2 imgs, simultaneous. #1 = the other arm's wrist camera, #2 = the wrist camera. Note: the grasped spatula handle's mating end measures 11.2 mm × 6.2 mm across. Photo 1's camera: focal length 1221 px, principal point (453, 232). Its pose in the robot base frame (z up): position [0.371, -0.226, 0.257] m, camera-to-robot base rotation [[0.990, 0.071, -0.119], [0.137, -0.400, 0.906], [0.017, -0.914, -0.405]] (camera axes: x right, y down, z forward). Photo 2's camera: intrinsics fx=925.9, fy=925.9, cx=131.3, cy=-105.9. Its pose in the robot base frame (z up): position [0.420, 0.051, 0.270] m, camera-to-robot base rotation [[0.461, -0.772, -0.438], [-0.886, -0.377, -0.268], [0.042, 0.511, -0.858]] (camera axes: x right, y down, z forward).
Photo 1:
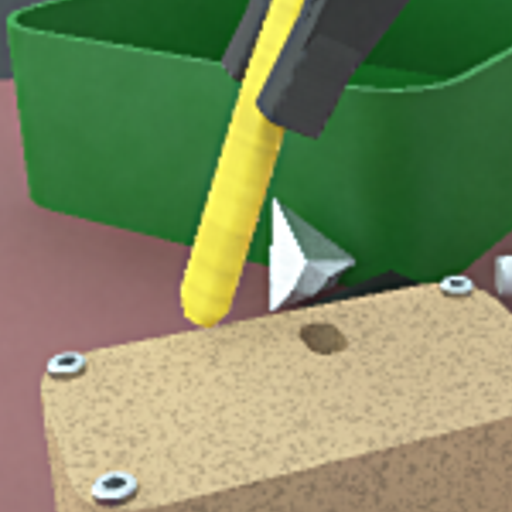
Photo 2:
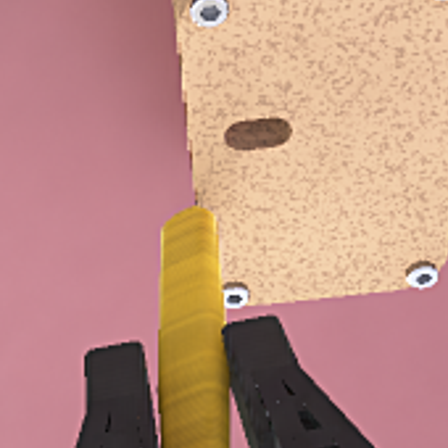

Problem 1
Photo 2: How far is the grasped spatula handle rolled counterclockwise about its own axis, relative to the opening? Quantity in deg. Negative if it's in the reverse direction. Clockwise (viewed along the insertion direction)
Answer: 21
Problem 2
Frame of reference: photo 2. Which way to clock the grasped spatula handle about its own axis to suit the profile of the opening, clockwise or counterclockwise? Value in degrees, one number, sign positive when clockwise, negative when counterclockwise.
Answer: 21
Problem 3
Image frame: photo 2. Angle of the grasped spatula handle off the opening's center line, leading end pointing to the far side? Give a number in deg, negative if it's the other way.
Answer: 21
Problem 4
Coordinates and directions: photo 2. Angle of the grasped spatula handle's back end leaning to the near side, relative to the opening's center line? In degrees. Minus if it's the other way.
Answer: 21
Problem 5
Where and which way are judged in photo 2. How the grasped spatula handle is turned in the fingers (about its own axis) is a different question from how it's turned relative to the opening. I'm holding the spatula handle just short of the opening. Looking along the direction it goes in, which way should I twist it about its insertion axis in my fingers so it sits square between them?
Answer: Clockwise
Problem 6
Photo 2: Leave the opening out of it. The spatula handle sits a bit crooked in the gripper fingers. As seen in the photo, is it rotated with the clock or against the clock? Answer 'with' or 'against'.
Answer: against
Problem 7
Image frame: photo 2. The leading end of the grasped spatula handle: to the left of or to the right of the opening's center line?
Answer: left
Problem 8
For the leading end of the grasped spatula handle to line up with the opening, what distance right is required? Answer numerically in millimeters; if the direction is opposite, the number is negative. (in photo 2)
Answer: 15.5
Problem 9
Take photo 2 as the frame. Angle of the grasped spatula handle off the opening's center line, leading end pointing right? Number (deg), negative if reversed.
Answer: 1
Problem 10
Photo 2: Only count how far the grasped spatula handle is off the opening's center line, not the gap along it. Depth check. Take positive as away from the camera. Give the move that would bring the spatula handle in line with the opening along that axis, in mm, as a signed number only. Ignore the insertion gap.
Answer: -18.6
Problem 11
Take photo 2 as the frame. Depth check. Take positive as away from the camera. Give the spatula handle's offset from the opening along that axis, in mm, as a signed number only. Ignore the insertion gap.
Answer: +18.6
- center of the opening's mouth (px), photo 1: (323, 338)
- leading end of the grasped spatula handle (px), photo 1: (198, 319)
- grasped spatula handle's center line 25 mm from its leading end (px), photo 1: (236, 195)
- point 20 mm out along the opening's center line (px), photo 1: (320, 239)
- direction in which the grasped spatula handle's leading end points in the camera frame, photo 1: [-0.32, 0.93, 0.20]
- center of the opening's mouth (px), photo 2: (258, 134)
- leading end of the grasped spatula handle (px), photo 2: (188, 217)
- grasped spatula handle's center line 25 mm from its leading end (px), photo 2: (191, 294)
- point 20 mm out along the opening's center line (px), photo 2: (277, 222)
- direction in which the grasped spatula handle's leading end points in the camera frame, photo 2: [0.04, -0.18, 0.98]
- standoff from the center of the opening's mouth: 1.0 mm
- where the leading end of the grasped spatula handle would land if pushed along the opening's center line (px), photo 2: (188, 213)
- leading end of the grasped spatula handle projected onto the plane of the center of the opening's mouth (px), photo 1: (199, 324)
